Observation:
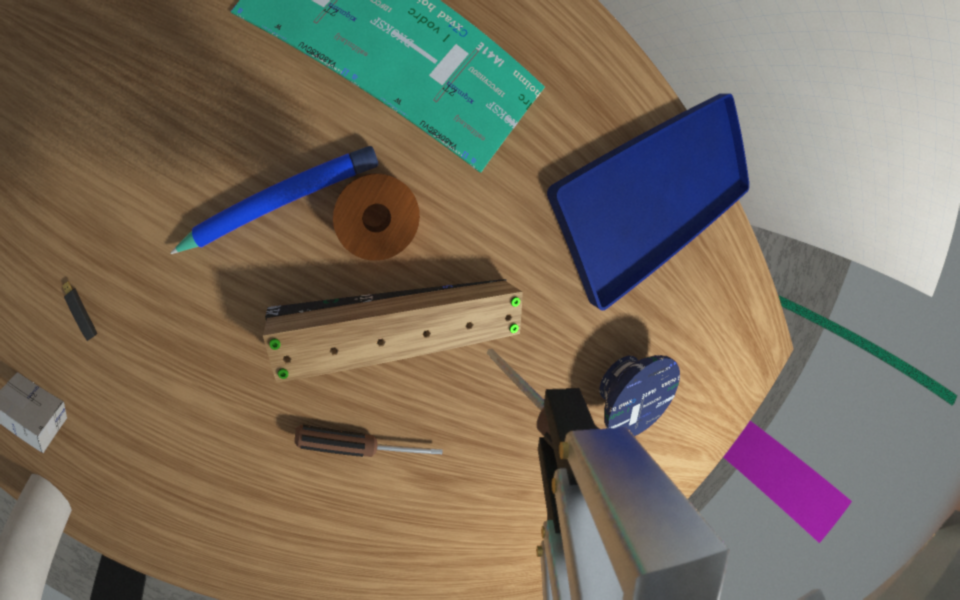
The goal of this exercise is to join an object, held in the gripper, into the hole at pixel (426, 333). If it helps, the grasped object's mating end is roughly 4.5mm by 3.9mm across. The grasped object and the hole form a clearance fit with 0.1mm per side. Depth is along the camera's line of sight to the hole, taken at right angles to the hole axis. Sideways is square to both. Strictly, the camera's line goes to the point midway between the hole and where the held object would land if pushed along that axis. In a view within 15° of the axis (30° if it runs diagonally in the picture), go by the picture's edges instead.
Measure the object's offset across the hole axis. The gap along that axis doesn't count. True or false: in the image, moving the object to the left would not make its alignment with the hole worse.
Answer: True
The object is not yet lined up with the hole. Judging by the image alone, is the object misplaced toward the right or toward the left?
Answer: Toward the right
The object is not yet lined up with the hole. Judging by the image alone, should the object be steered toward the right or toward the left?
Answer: Toward the left
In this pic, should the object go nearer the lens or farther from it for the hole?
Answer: Nearer
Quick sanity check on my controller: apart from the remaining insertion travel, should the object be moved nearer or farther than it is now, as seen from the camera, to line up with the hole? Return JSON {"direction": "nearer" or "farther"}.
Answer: {"direction": "nearer"}
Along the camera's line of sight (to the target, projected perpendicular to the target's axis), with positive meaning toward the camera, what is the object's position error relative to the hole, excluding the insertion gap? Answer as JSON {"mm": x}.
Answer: {"mm": -13.2}
